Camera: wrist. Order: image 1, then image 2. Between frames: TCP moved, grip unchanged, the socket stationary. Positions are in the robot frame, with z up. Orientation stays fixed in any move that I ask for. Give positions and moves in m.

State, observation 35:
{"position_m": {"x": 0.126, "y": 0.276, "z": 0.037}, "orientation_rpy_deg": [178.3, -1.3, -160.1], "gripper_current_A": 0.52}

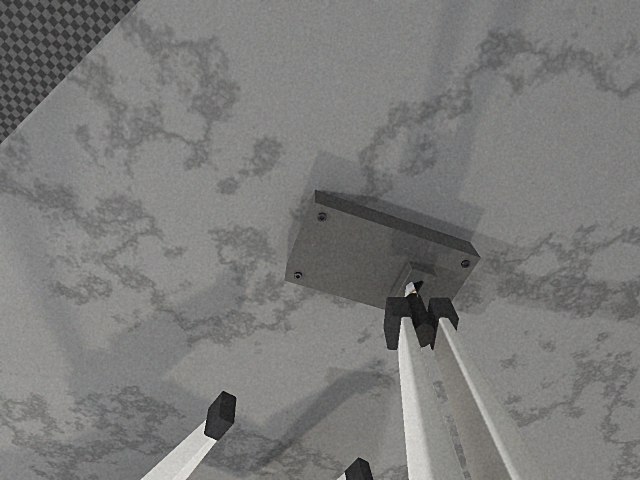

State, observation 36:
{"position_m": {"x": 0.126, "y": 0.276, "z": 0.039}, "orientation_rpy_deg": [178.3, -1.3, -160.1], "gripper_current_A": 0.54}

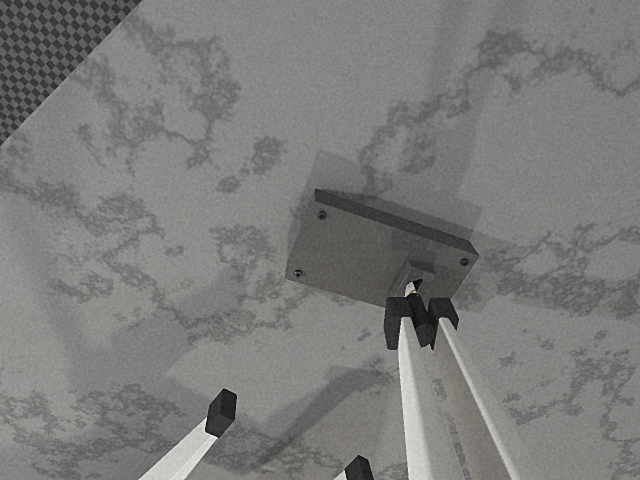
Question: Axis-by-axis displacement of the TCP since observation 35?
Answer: {"x": 0.000, "y": 0.000, "z": 0.002}
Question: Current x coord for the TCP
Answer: 0.126 m
